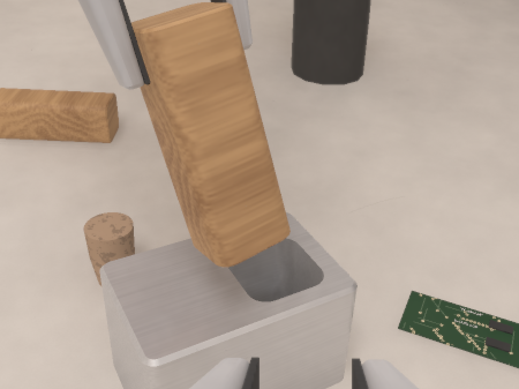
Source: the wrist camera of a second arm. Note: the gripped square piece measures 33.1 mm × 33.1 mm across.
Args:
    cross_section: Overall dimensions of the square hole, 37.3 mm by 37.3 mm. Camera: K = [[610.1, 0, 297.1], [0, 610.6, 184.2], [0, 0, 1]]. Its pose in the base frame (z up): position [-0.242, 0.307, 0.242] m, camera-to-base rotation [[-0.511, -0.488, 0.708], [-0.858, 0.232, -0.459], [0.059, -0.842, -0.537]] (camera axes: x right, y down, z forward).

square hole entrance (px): (274, 267)
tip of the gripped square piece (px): (241, 239)
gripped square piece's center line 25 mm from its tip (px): (225, 184)
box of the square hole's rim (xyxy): [219, 234, 331, 307]
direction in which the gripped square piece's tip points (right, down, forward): [0.22, 0.88, 0.41]
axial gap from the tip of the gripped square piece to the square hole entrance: 29 mm
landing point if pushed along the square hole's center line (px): (241, 293)
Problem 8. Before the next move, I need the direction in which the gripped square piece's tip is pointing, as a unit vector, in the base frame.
[-0.25, -0.17, -0.95]
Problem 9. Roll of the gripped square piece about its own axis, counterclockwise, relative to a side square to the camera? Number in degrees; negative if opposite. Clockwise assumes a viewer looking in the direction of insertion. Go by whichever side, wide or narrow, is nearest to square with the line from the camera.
20.3
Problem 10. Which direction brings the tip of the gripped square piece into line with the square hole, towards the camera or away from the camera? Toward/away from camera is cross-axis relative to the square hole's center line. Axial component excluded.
away
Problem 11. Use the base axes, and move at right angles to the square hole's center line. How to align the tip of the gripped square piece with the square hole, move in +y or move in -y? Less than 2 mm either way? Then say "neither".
-y
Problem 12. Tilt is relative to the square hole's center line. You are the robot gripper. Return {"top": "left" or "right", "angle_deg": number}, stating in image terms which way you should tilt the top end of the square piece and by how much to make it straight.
{"top": "right", "angle_deg": 15.6}
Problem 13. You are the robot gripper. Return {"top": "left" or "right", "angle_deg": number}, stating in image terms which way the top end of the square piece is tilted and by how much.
{"top": "left", "angle_deg": 15.6}
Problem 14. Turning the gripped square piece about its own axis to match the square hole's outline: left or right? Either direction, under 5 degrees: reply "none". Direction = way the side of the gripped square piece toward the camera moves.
none
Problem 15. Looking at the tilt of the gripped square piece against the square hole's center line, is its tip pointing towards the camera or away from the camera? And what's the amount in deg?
8.1 degrees towards
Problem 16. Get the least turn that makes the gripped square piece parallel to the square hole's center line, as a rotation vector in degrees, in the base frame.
[10, -14, 0]
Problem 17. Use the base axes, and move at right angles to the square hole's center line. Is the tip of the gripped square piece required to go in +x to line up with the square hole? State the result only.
yes
